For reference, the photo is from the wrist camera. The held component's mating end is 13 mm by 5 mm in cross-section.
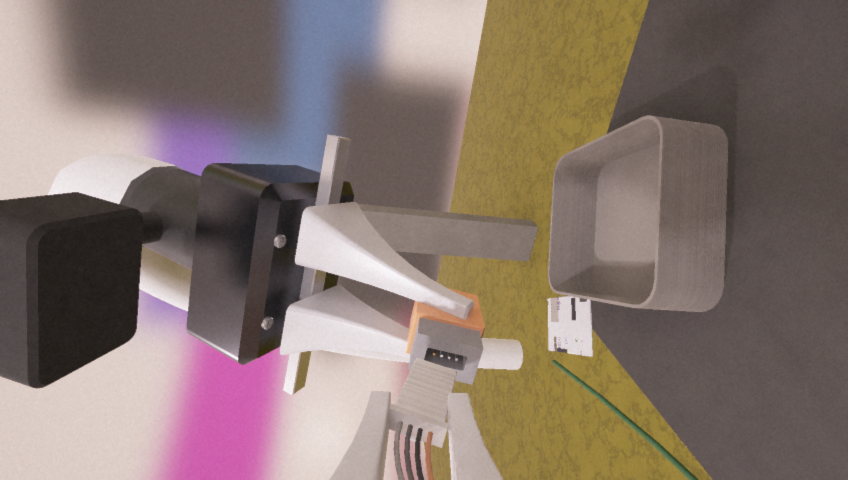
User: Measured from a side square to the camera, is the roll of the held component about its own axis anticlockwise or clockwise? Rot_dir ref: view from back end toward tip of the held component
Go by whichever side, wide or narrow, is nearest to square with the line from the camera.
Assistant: Anticlockwise

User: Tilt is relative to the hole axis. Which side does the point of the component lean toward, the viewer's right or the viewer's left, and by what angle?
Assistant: The viewer's right, 10°

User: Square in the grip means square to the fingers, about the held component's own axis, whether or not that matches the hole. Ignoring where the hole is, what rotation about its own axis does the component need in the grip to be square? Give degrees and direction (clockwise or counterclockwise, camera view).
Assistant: 12° counterclockwise

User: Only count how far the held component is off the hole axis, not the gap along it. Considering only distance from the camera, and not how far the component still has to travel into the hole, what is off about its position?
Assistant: It is too close to the camera

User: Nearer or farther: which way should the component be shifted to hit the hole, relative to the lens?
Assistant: Farther

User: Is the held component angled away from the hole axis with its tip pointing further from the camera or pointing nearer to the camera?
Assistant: Further
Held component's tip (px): [434, 370]
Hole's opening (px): [445, 359]
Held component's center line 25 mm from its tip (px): [416, 423]
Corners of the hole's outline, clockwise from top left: [427, 347], [467, 356], [463, 371], [423, 361]
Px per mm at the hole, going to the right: 3.1
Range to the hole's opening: 13.7 cm
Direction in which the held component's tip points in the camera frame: [0.20, -0.20, 0.96]

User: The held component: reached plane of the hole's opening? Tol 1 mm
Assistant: No
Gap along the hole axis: 8.2 mm
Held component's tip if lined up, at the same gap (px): [445, 373]
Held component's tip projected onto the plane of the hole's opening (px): [435, 356]
